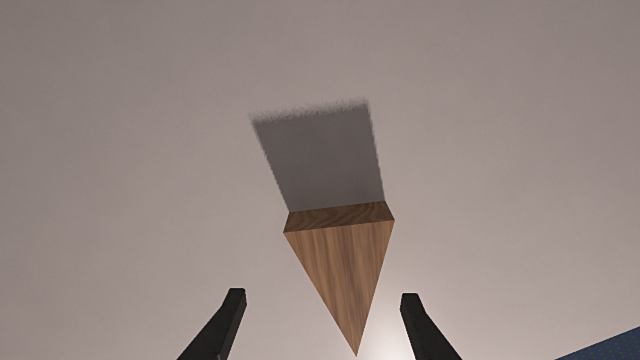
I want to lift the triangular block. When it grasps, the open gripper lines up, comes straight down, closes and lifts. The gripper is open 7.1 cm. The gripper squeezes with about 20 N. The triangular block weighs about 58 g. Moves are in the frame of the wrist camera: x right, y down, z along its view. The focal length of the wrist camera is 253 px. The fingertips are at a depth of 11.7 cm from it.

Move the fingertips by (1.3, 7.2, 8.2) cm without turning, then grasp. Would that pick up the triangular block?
Yes

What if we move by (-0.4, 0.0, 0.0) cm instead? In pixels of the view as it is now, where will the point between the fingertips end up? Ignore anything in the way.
(313, 299)

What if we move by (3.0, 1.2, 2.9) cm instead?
(374, 296)

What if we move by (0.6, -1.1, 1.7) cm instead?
(334, 263)
